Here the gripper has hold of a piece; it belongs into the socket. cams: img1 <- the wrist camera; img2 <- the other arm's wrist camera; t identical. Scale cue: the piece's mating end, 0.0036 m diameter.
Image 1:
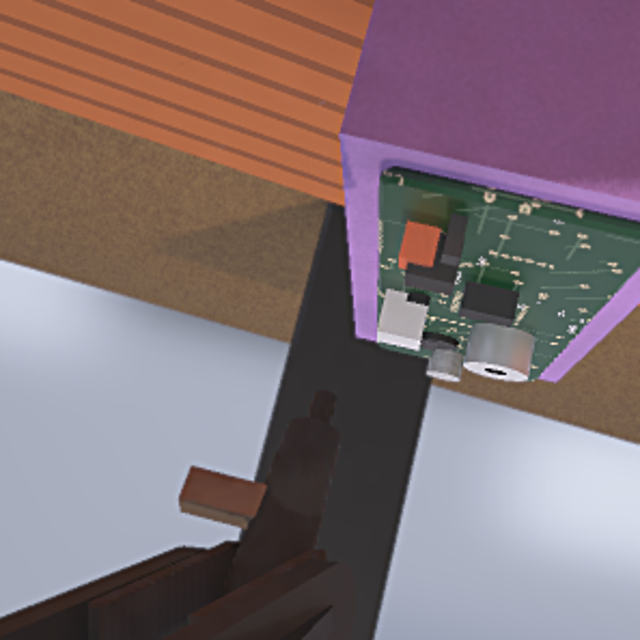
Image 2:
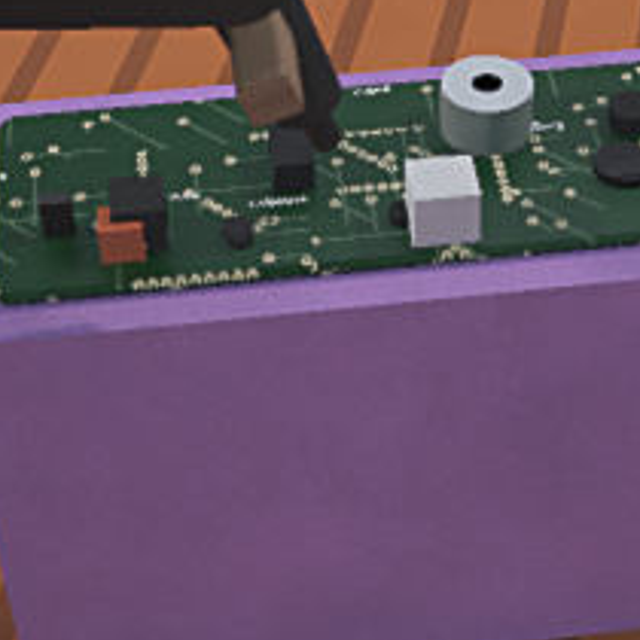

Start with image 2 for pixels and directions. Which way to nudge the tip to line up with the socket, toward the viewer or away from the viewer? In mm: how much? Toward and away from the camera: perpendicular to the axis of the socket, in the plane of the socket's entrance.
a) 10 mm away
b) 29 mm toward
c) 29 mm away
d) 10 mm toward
c

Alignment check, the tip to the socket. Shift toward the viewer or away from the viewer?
Away

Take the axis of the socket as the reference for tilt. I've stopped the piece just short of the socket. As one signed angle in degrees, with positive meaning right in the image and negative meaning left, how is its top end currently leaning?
-20°

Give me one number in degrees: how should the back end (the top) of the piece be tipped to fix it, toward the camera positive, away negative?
-5°

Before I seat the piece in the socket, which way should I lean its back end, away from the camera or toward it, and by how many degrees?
Away from the camera, by 5 degrees.
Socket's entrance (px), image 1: (495, 371)
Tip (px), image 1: (326, 396)
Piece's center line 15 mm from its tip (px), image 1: (298, 484)
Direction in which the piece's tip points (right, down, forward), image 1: [0.21, -0.79, 0.58]
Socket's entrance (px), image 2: (487, 83)
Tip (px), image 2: (328, 141)
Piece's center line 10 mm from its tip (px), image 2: (293, 77)
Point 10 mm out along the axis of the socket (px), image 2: (489, 18)
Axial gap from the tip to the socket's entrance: 14 mm
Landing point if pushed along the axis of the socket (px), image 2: (332, 236)
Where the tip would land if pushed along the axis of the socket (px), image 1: (348, 308)

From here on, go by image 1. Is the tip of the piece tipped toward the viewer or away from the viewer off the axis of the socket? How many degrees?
Away, 20°
